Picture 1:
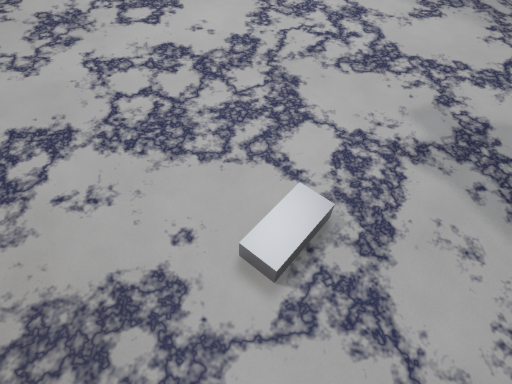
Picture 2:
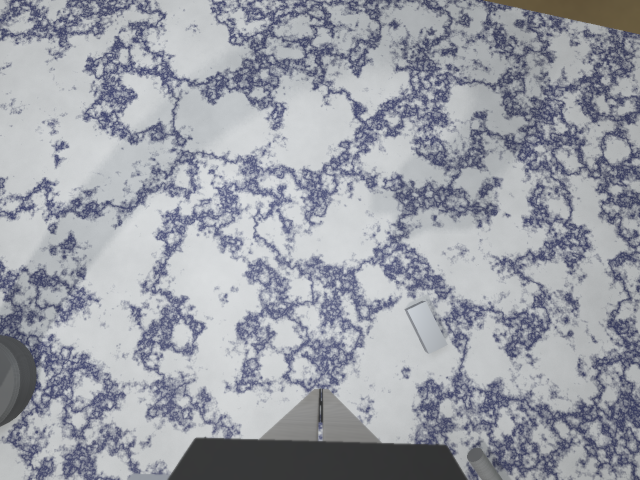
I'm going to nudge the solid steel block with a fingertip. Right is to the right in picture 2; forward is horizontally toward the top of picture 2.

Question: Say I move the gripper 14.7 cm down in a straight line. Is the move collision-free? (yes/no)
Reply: yes
